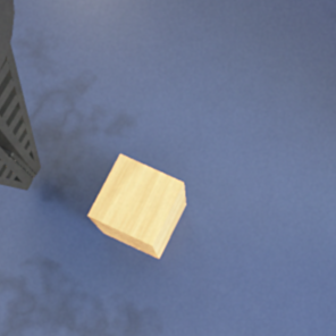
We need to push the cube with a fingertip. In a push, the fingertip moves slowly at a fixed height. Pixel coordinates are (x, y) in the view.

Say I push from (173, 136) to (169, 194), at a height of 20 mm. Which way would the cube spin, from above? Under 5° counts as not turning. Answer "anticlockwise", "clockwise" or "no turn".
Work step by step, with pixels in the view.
In the view, it goes mostly down.
The center of mass is at (140, 209). Projected to the push's height, it's at (139, 205).
The push's line passes right of the center of mass.
Pushing down, right of the center of mass, turns it clockwise.
Answer: clockwise
